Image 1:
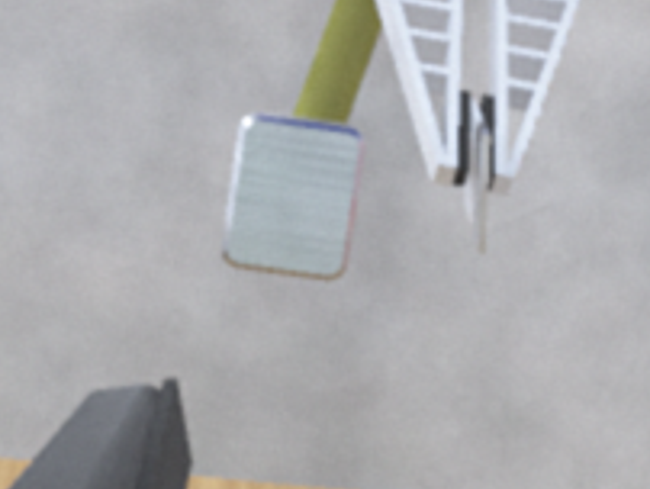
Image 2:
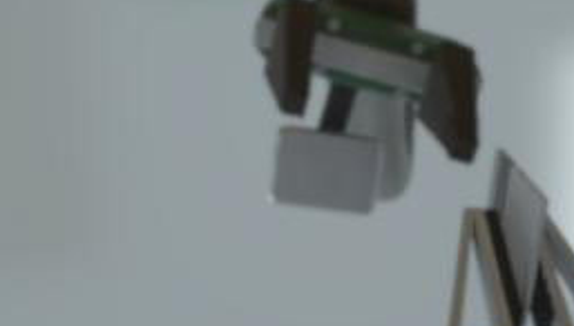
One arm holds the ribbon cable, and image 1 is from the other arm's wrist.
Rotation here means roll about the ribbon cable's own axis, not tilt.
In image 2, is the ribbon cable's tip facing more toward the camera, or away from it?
away

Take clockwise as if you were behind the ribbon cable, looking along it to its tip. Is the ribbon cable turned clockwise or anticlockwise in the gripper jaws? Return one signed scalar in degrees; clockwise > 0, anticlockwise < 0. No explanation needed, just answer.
+9

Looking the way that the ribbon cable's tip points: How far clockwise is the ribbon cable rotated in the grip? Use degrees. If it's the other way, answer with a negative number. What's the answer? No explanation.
+9

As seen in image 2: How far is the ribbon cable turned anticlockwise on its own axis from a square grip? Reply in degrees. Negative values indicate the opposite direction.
-9
